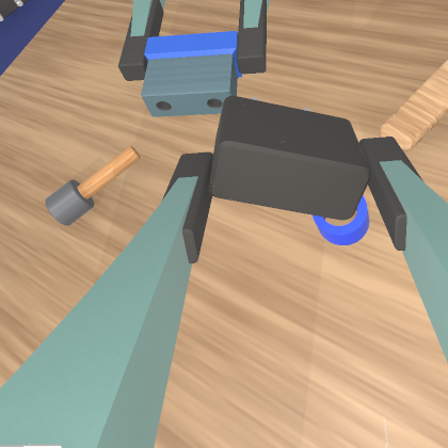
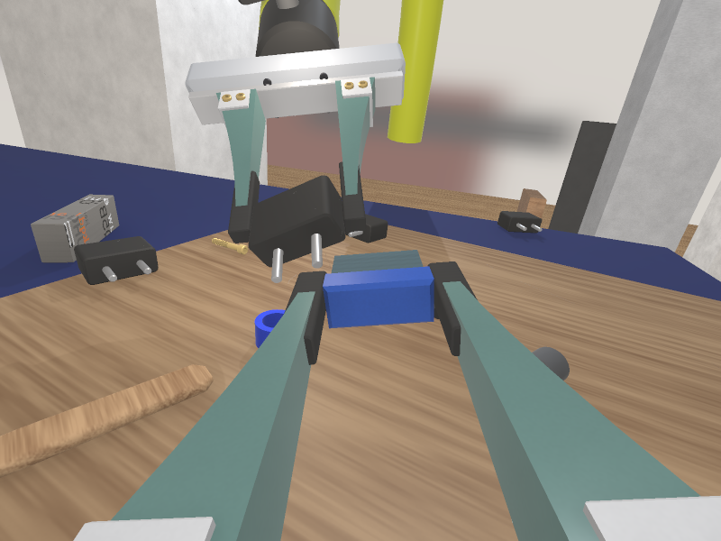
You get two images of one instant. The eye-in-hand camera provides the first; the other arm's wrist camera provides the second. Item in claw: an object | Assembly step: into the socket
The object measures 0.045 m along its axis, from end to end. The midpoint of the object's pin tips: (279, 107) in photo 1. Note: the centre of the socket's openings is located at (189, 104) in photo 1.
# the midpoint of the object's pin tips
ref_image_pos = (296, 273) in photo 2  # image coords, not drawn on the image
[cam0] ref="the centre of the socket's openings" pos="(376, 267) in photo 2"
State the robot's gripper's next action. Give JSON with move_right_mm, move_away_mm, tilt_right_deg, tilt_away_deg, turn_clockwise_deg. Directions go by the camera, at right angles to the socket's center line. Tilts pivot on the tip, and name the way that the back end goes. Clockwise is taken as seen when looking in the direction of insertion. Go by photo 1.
{"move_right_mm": -32.3, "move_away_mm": 5.3, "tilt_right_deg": 1, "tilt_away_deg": 26, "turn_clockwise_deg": -19}
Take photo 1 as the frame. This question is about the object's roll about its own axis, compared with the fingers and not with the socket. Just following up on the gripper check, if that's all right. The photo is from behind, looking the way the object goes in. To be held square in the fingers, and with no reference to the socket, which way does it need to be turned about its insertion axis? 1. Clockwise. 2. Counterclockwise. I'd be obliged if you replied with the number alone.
2
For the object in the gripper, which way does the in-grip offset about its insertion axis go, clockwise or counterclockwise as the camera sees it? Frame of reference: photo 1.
clockwise
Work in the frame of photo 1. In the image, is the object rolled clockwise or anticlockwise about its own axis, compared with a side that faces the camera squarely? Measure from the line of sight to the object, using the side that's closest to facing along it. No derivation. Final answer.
clockwise
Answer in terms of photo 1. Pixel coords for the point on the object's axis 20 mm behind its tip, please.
(283, 136)
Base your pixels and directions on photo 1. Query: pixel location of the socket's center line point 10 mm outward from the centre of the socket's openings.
(185, 127)
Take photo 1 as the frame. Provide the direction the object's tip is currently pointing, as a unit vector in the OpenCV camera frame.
[0.01, -0.52, 0.86]
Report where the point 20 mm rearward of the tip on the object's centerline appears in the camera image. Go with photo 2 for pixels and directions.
(297, 238)
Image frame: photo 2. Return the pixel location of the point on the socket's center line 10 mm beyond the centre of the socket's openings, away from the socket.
(376, 257)
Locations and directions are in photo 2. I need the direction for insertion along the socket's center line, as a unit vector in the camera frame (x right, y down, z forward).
[-0.01, 0.43, -0.90]
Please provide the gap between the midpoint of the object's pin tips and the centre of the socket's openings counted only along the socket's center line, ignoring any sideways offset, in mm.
2.4 mm
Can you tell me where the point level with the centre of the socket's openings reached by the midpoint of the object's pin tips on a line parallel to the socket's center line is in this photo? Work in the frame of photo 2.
(295, 275)
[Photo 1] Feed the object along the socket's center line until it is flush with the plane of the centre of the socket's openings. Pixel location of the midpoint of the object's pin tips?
(279, 102)
